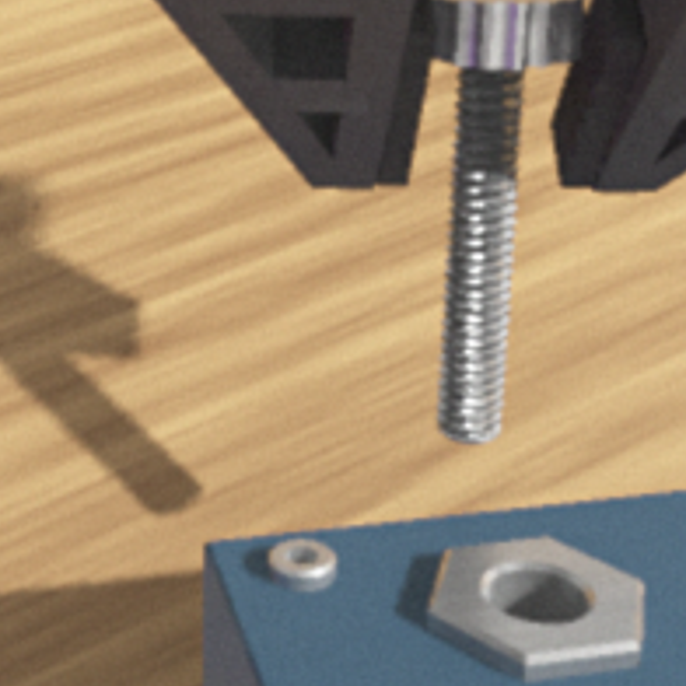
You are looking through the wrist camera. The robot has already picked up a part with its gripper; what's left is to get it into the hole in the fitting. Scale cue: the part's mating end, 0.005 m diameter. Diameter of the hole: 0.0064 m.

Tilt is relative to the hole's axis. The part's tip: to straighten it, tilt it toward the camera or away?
Toward, by 2°.
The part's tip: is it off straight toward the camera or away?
Away, by 2°.
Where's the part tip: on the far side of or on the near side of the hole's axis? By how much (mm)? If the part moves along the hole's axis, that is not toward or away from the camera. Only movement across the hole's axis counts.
Far side, 18 mm
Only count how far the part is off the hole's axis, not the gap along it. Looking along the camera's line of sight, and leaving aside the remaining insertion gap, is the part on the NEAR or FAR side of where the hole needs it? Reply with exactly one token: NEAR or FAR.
FAR
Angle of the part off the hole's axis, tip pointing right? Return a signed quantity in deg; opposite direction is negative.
0
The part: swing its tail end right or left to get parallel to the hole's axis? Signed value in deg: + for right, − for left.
0
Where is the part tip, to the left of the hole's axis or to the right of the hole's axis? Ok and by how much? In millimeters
Left, 6 mm
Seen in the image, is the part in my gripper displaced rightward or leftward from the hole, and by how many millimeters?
Leftward, 6 mm
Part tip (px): (467, 429)
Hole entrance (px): (538, 591)
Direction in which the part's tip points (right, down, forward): [0.00, 0.94, 0.34]
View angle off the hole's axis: 58°
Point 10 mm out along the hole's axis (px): (551, 448)
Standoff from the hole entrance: 2 mm
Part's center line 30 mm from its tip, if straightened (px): (496, 34)
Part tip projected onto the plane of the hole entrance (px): (466, 454)
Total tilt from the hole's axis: 2°
